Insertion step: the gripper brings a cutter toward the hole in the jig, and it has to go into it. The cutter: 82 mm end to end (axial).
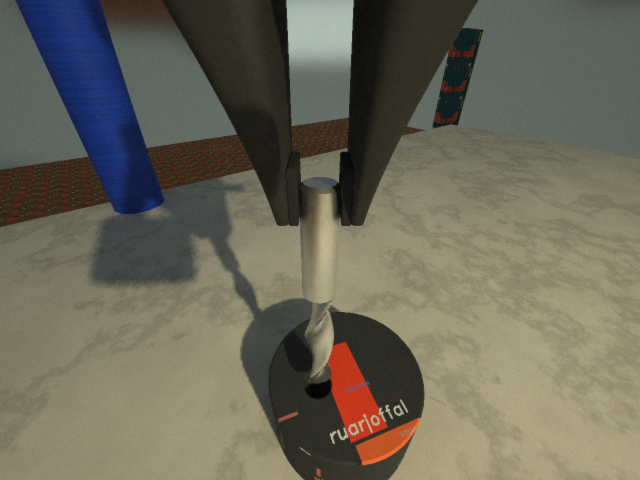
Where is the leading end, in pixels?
[318, 377]

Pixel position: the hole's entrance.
[317, 383]

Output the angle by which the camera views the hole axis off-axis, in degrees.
28

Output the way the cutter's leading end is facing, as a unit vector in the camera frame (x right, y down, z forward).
[-0.01, 0.86, 0.51]

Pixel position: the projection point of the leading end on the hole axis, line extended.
[317, 373]

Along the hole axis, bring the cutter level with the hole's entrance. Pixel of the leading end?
[318, 387]

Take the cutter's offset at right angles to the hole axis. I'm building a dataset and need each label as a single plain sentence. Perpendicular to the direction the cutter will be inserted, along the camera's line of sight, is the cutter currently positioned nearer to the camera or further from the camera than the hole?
It is positioned nearer to the camera.

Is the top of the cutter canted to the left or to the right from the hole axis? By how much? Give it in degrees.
0°

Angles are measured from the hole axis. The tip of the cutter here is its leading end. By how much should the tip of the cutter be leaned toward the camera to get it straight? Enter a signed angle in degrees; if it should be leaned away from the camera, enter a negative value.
-3°

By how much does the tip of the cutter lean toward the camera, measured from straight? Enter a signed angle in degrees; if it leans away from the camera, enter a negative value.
3°

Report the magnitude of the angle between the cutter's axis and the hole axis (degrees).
3
